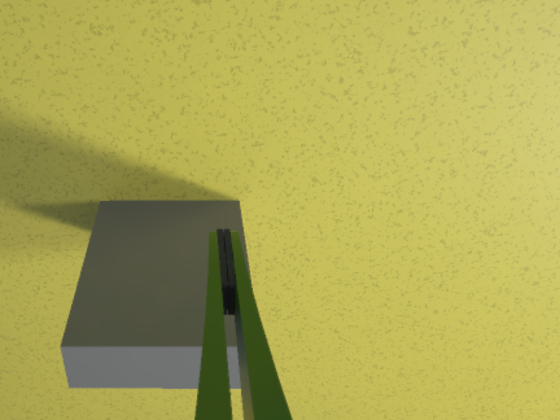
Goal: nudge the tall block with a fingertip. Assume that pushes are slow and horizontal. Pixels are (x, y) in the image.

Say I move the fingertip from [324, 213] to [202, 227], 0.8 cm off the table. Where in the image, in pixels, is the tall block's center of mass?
[166, 280]

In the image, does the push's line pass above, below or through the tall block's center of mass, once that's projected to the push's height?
Through it

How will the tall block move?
It slides along with almost no turn.
